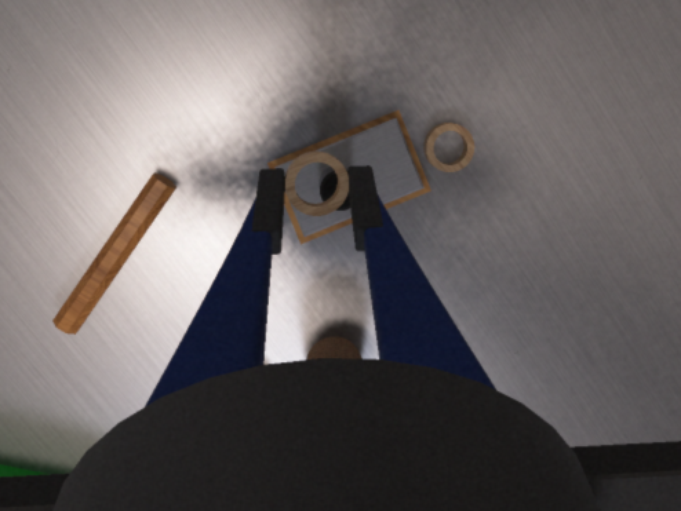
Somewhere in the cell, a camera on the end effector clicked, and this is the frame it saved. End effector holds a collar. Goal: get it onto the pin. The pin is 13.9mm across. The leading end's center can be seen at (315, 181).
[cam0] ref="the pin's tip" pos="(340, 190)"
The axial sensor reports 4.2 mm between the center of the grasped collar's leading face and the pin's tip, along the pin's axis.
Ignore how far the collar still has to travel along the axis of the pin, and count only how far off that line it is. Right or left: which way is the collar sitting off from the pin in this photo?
left

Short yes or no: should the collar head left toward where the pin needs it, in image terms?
No

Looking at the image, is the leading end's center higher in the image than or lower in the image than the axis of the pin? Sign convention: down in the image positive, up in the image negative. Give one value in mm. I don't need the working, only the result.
-3
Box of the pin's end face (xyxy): [323, 173, 357, 207]
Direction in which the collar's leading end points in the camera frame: [-0.14, -0.12, 0.98]
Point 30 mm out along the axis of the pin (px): (344, 197)
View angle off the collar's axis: 10°
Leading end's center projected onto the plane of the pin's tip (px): (315, 181)
